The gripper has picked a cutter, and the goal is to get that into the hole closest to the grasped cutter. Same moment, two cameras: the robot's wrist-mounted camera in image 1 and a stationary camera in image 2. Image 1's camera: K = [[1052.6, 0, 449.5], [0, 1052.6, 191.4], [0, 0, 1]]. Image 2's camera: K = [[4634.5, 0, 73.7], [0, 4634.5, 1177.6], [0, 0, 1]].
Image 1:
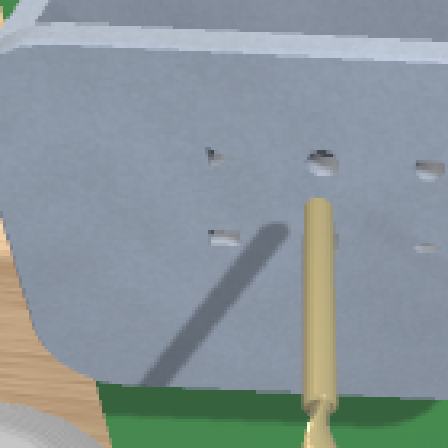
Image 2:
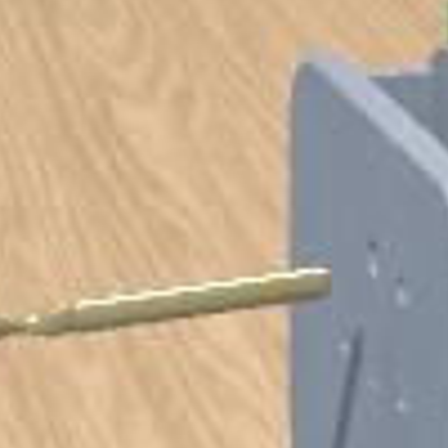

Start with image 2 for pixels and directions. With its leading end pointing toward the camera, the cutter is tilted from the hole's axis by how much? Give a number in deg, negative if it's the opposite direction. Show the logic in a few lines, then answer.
If it were straight, the cutter would be seen about 77° from end-on
It's seen about 71° from end-on
Its back end leans 77 - 71 = 6° toward the camera, so its leading end points away from the camera
Final answer: -6
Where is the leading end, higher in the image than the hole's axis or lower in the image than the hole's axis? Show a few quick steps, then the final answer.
Leading end at (324, 281), hole at (373, 257)
Gap along the axis ≈ 4.7 mm
Pushed straight in, it lands at (373, 278)
Its miss has a component of 20.5 px down in the image
Scale that way ≈ 10.65 px/mm
Offset = 20.5 / 10.65 = 1.9 mm
Final answer: lower
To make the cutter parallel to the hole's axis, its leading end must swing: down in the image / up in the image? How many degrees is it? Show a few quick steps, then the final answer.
Leading end at (324, 281)
30 mm back along its center line: (25, 325)
If it were straight, that would be at (15, 305)
The difference has a component of 20.2 px down in the image
At about 10.8 px/mm, that's 20.2 / 10.8 = 1.9 mm
Its back end leans asin(1.9 / 30) = 4° that way, so its leading end points up in the image
Final answer: down, 4°
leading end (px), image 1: (318, 207)
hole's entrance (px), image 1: (322, 163)
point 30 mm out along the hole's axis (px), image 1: (281, 385)
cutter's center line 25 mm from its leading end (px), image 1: (319, 404)
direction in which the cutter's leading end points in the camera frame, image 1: [-0.10, -0.66, 0.75]
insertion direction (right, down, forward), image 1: [0.02, -0.63, 0.78]
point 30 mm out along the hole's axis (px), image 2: (64, 280)
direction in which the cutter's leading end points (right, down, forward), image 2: [0.95, -0.18, 0.25]
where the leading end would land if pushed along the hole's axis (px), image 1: (323, 178)
